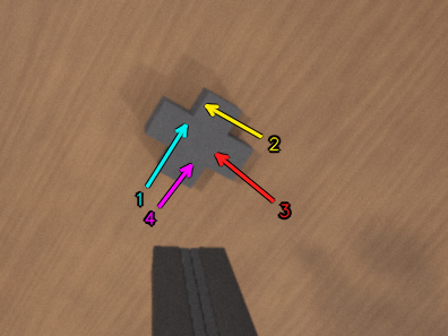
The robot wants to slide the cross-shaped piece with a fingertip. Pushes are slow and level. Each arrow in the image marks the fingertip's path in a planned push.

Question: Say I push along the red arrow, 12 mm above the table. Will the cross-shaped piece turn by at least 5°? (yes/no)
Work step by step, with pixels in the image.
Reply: The push goes from (272, 200) to (217, 155).
In the image, it goes mostly left.
The center of mass is at (197, 138).
The push's line passes through the center of mass.
Pushing left, through the center of mass, slides it with almost no turn.
Answer: no
